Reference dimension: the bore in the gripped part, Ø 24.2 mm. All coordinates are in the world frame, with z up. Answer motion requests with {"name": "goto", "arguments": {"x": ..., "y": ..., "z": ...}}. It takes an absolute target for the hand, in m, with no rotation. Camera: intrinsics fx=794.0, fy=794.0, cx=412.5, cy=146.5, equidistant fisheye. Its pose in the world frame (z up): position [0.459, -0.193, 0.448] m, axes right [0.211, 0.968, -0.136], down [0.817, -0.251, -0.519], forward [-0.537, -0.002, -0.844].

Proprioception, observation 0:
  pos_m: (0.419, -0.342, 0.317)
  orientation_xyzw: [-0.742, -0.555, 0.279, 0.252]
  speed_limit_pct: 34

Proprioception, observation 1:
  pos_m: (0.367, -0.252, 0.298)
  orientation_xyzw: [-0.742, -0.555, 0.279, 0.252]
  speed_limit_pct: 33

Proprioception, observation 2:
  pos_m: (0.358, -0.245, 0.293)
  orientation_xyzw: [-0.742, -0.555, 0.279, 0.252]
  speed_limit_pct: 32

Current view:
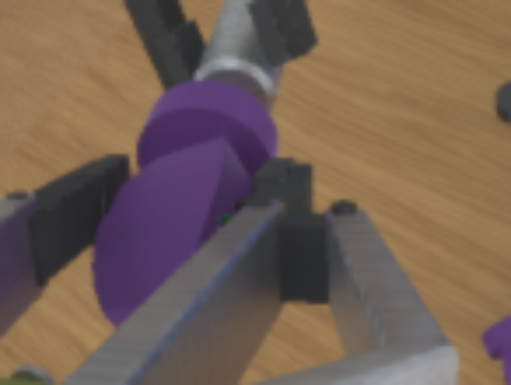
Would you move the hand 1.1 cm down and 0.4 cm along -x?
{"name": "goto", "arguments": {"x": 0.354, "y": -0.245, "z": 0.282}}
